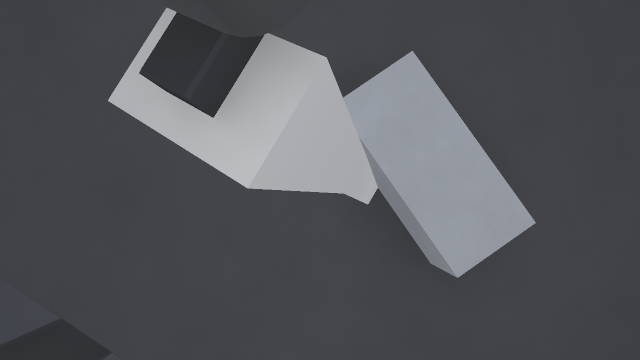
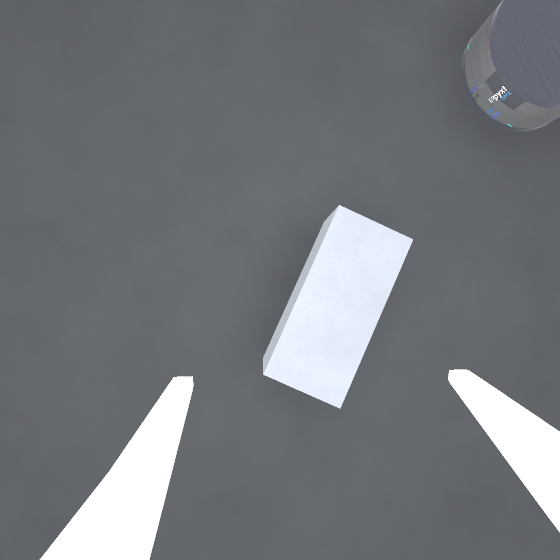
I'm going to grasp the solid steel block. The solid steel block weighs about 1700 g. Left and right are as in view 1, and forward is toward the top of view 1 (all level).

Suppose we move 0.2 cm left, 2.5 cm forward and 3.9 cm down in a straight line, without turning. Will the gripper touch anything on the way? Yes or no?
No
